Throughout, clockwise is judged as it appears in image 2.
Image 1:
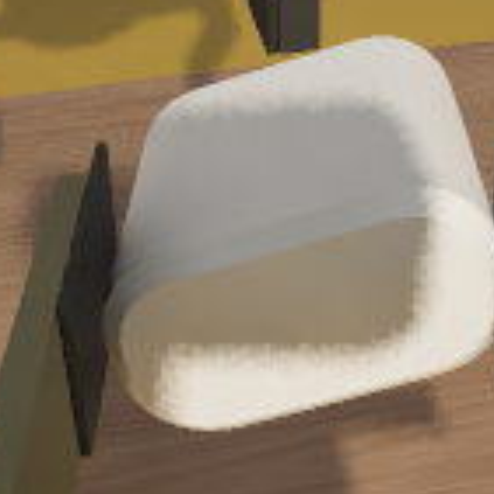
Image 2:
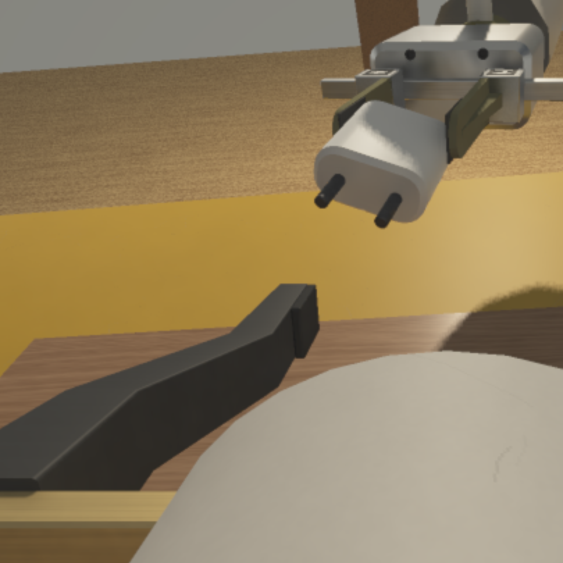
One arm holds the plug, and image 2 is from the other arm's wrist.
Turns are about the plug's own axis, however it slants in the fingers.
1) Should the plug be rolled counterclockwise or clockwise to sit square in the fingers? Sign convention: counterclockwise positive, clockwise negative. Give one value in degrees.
+18

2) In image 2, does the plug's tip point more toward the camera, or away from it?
Toward
